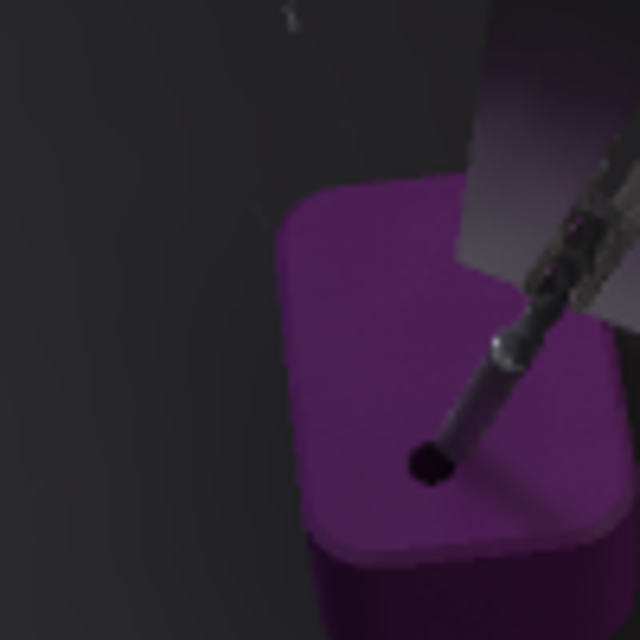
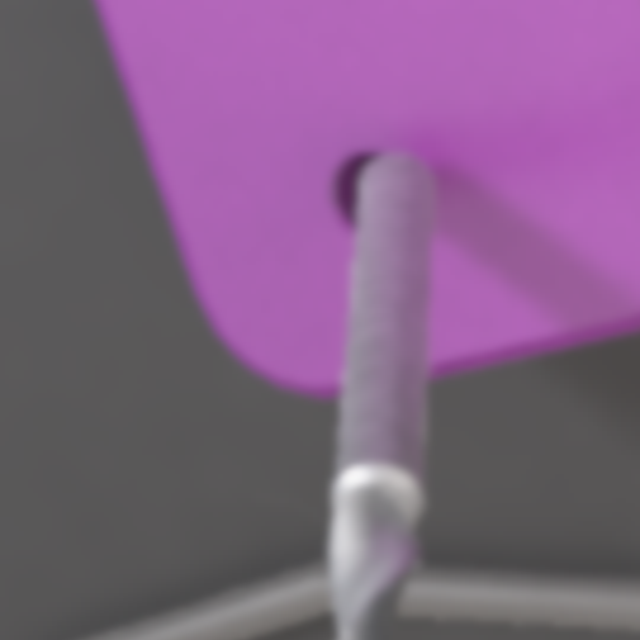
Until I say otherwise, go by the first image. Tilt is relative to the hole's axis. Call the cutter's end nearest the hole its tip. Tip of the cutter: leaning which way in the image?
Left

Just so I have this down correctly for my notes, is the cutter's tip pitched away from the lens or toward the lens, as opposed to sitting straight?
Away

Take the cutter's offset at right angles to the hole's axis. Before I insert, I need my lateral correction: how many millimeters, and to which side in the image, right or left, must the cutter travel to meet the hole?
3 mm, left

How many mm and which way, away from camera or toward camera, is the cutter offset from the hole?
1 mm away from the camera.

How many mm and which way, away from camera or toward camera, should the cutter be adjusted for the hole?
1 mm toward the camera.

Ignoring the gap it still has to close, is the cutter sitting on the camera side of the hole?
No
